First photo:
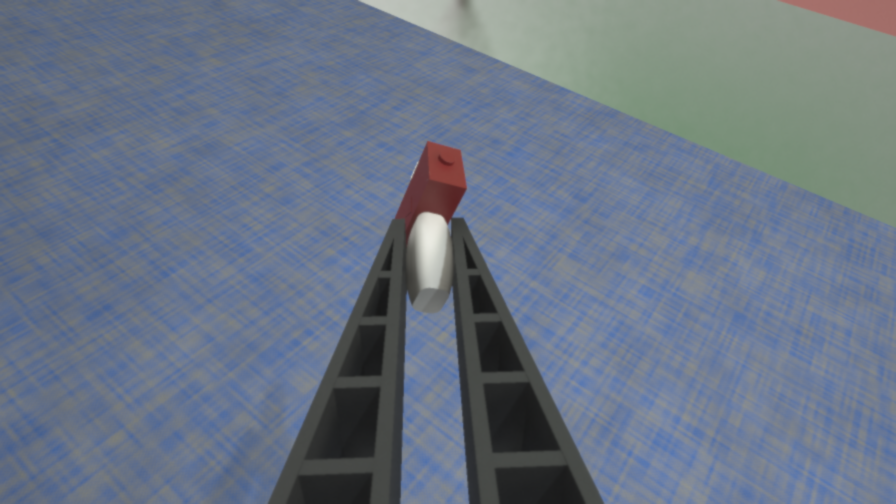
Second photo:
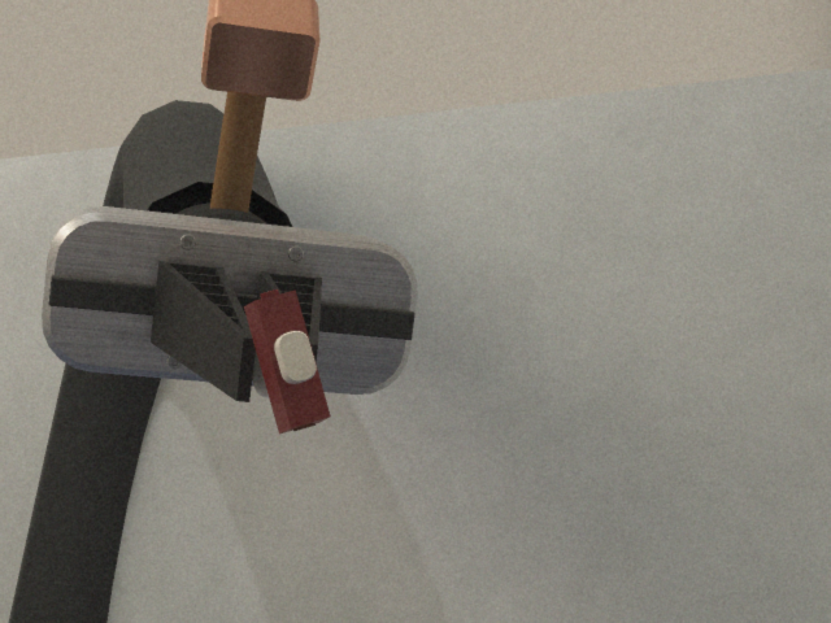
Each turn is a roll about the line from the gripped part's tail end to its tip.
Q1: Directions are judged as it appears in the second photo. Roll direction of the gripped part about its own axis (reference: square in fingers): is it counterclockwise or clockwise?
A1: counterclockwise
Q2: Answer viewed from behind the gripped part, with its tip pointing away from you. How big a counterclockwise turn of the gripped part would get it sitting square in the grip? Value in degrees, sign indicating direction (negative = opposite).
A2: 20.2
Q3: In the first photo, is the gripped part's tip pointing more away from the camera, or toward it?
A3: away
